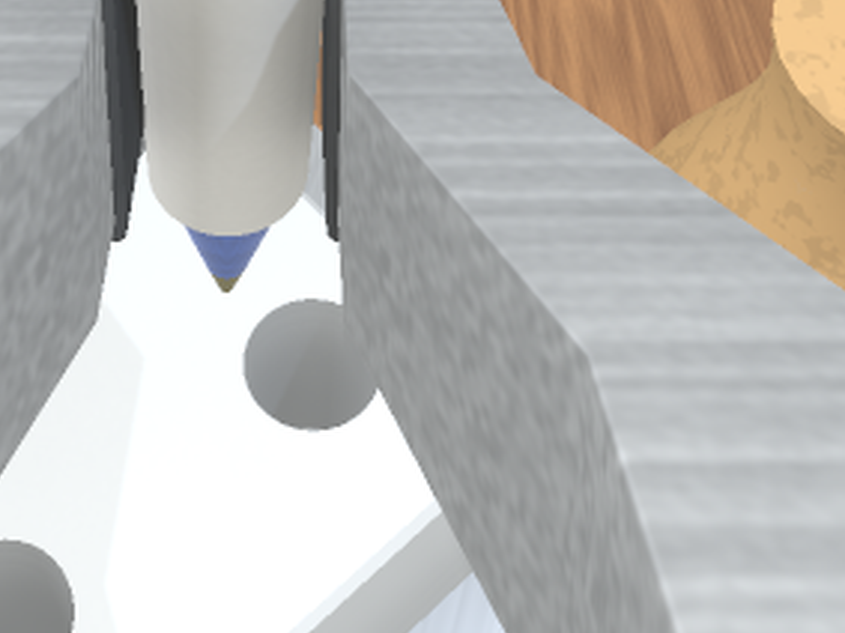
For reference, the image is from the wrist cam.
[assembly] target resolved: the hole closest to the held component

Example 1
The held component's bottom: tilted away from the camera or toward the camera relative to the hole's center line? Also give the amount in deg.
0°

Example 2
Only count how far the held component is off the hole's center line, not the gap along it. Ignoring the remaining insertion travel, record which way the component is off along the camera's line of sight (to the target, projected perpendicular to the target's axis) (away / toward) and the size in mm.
Toward, 6.7 mm

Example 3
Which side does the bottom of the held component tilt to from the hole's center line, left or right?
left
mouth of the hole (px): [312, 362]
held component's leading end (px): [226, 286]
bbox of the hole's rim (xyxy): [243, 299, 381, 430]
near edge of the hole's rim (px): [314, 430]
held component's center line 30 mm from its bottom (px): [229, 67]
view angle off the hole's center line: 24°

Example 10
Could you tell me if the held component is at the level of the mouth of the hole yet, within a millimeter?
no
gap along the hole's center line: 29.6 mm
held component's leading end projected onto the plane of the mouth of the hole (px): [235, 430]
